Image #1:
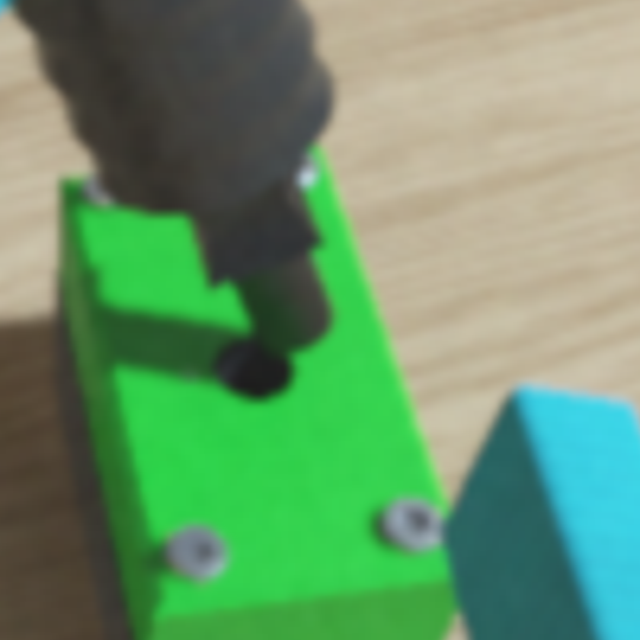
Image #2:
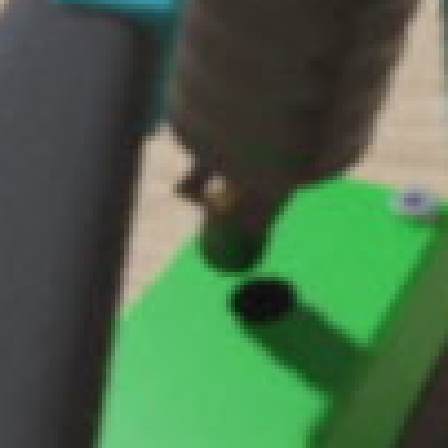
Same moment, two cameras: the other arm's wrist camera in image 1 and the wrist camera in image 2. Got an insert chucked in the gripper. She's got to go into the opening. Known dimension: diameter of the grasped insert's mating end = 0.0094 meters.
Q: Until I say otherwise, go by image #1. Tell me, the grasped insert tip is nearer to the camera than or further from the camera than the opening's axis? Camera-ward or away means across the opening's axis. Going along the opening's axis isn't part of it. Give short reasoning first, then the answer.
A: Image #1: bottom at (295, 325), opening at (254, 369)
Image #2: bottom at (231, 247), opening at (262, 299)
Let g be the gap along the axis, d the offset away from image #1's camera, and s the offset to the right in image #1
s ≈ 3.6 mm
In image #1 it looks 5.5 mm out along the axis: 0.62 g + 0.78 d - 0.01 s = 5.5
In image #2 it looks 6.9 mm out along the axis: 0.75 g - 0.39 d + 0.53 s = 6.9
Solving: g = 7.3 mm, d = 1.3 mm
=> Further
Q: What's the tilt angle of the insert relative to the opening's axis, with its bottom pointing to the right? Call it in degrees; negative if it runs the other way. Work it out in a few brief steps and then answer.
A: Bottom at (295, 325)
30 mm back along its center line: (210, 125)
If it were straight, that would be at (333, 126)
The difference has a component of 121.5 px to the left
At about 10.35 px/mm, that's 121.5 / 10.35 = 11.7 mm
Its rear end leans asin(11.7 / 30) = 23° that way, so its bottom points to the right
=> 23
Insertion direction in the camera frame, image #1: [0.02, 0.58, 0.82]
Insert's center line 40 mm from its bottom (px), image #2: (284, 41)
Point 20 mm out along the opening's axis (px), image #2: (247, 173)
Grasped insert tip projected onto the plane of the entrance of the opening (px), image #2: (237, 291)
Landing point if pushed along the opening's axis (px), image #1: (287, 366)
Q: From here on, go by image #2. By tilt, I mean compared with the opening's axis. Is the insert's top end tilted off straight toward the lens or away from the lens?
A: Toward the lens, 19 degrees.
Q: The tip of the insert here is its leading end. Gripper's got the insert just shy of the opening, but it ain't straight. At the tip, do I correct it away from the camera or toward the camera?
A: Toward
